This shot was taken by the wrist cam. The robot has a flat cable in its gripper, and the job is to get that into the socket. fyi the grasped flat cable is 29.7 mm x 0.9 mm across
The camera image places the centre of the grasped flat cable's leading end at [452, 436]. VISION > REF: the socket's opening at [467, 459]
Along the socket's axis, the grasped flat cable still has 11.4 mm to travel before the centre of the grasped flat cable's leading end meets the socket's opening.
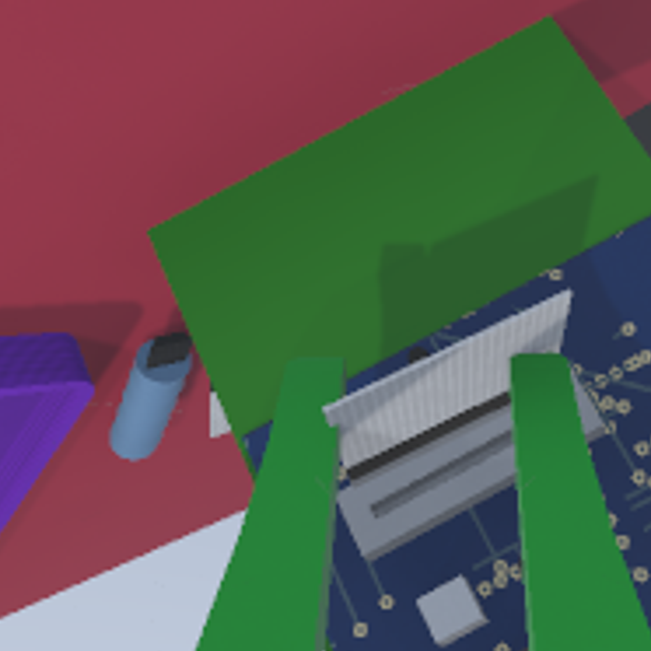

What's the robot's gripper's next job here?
Swing the flat cable's tail end 9° left, pivoting on its leading end. Then slide it straight in.

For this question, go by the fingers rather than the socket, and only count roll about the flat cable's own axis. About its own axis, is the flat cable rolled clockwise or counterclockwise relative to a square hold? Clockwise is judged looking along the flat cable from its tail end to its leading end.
Counterclockwise
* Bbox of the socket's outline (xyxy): [369, 402, 565, 518]
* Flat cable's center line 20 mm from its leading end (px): [450, 390]
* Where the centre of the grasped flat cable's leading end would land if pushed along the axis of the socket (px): [465, 456]
